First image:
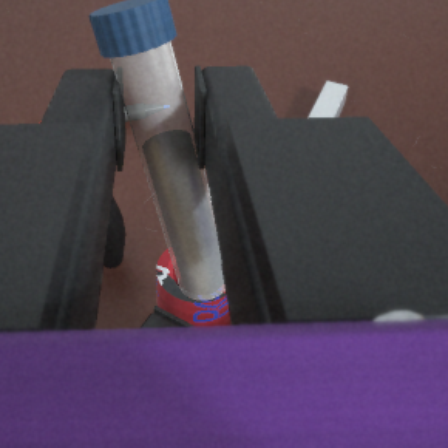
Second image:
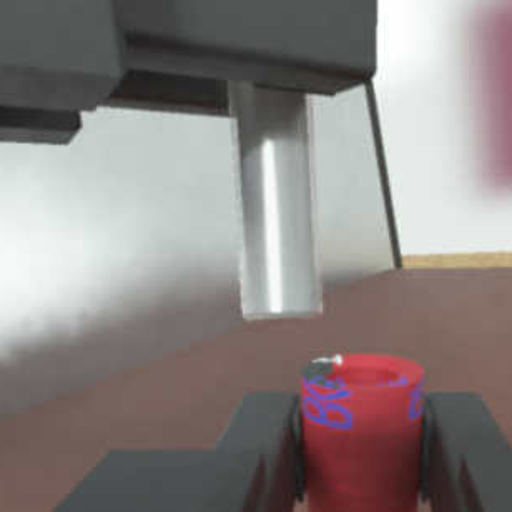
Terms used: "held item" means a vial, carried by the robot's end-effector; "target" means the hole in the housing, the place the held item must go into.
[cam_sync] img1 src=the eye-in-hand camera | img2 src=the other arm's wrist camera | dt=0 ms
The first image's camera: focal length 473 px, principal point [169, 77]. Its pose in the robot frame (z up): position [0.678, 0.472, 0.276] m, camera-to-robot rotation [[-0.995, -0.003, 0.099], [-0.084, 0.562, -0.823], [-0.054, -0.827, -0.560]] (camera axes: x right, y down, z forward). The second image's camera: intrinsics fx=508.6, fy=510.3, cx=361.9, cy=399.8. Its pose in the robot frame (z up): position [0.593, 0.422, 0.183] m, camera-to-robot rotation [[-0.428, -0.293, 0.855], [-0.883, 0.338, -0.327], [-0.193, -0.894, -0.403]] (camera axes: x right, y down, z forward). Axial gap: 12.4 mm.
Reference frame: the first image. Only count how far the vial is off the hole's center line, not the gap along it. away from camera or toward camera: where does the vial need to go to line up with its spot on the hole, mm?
away from camera, 16.8 mm
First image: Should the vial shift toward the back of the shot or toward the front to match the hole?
Toward the back
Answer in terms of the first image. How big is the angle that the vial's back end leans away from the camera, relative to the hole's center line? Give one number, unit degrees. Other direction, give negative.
+4.8
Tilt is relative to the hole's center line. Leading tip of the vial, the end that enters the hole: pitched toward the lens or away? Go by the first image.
Toward the lens
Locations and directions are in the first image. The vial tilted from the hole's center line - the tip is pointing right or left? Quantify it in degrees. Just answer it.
14.4 degrees right
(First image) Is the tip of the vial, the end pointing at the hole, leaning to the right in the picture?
Yes
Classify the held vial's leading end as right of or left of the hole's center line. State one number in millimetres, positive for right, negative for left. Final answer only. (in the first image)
+2.6
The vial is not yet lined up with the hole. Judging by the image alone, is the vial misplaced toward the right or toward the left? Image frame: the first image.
Toward the right
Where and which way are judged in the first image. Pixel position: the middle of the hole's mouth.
[197, 268]
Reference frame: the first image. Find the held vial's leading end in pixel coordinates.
[206, 282]
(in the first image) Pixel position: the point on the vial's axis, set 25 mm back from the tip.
[183, 200]
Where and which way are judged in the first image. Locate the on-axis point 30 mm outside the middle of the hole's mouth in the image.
[198, 187]
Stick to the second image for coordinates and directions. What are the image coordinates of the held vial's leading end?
[283, 320]
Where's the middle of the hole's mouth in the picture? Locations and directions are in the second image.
[362, 370]
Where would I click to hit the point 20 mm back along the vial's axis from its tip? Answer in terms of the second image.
[276, 203]
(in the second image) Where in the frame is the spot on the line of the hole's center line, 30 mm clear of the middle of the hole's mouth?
[361, 213]
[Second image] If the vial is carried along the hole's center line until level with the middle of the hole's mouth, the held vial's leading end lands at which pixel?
[287, 386]
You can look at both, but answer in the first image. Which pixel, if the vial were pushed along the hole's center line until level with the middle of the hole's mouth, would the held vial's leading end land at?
[205, 316]
